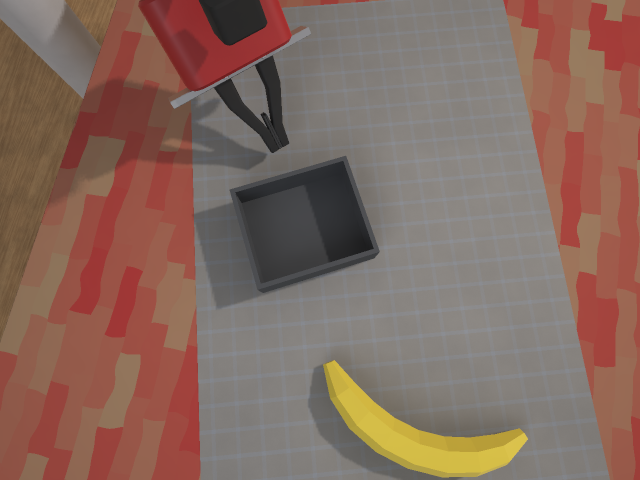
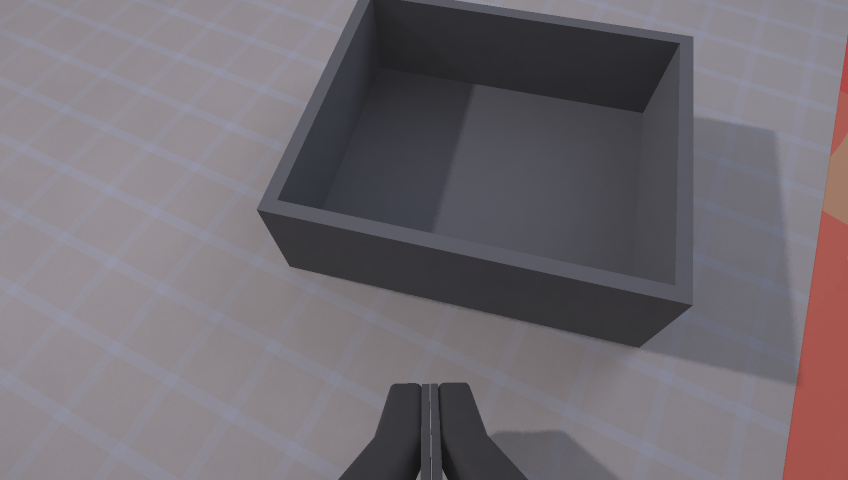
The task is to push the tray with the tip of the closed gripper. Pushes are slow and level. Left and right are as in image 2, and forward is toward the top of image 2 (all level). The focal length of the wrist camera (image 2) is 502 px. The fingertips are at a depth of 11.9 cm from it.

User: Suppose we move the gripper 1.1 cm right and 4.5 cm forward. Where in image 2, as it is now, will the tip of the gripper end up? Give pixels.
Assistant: (468, 233)

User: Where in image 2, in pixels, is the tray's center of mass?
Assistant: (488, 162)

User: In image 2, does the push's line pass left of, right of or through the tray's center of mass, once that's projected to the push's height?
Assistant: Through it

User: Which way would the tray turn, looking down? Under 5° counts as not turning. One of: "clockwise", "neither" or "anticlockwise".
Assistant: neither
